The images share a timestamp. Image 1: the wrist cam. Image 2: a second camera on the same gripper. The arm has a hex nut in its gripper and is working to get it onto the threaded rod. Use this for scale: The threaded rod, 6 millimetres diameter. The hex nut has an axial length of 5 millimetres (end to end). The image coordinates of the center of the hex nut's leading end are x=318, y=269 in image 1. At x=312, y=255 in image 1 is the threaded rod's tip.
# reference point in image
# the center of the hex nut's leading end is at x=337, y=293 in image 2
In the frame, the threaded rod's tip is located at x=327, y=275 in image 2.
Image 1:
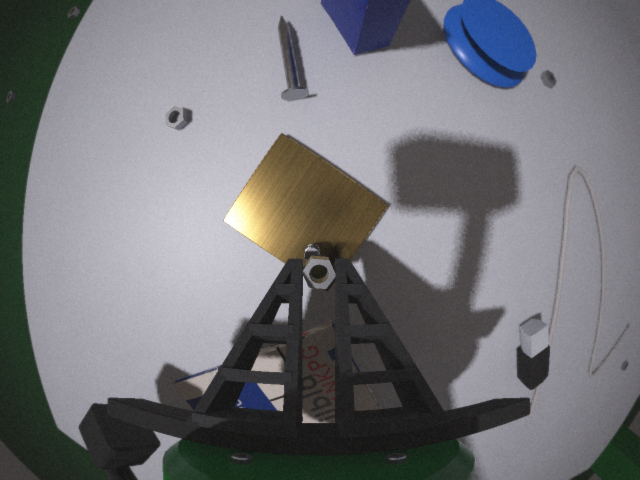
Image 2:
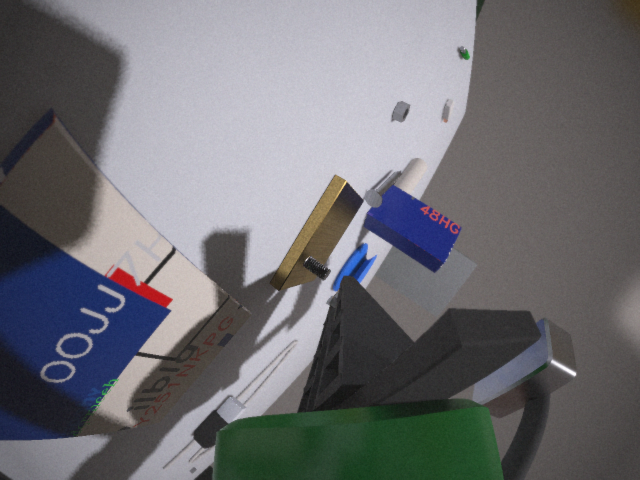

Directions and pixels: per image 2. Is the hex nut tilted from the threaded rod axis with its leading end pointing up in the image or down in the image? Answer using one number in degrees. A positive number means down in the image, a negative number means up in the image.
-2.6
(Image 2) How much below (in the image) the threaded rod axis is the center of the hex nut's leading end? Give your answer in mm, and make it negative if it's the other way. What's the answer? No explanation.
3.9
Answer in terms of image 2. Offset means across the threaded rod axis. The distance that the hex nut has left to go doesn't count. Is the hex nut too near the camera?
Yes
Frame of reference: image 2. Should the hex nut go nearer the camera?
No
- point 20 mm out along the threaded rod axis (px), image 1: x=311, y=268
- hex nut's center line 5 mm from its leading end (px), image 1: x=319, y=274
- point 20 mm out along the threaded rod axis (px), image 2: x=365, y=302
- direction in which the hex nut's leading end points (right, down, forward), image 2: [-0.77, -0.57, 0.29]
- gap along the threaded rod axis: 8.2 mm
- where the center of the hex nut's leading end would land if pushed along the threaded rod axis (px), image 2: x=321, y=282
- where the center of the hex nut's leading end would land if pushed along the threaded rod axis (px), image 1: x=318, y=264
